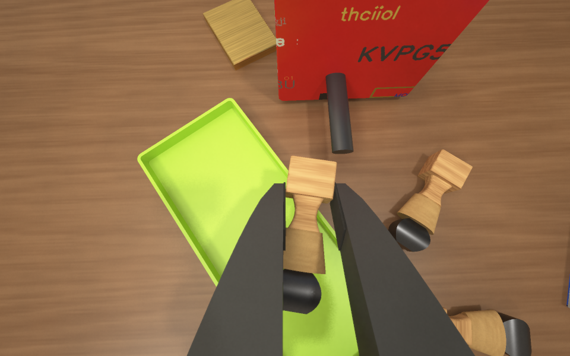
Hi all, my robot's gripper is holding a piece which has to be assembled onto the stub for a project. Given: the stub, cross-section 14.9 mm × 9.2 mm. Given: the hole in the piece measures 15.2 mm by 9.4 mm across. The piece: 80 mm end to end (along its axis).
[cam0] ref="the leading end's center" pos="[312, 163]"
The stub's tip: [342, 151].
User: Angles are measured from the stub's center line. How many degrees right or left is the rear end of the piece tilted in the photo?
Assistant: 10.6° left.
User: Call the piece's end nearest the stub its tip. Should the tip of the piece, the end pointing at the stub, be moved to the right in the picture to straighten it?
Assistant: No
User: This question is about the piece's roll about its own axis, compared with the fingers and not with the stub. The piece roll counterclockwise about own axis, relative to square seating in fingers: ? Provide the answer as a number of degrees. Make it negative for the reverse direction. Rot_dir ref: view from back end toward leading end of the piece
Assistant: 0.0
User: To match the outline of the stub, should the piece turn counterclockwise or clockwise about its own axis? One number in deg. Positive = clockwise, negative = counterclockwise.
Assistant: 0.0
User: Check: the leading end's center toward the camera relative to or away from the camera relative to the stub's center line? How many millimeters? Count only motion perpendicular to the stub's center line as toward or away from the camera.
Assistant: toward, 25.8 mm
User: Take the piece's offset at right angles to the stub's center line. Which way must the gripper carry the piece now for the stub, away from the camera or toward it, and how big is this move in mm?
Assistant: Away from the camera, 25.8 mm.
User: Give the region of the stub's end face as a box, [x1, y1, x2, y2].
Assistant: [332, 149, 353, 154]
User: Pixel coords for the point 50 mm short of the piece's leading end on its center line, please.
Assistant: [300, 249]
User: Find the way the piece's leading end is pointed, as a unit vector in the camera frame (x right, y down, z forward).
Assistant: [0.15, -0.96, 0.23]
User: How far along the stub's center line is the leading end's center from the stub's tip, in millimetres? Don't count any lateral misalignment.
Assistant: 14.1 mm
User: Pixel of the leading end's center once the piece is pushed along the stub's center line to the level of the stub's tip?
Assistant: [310, 141]
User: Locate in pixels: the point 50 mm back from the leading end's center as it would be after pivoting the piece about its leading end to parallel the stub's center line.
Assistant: [317, 250]
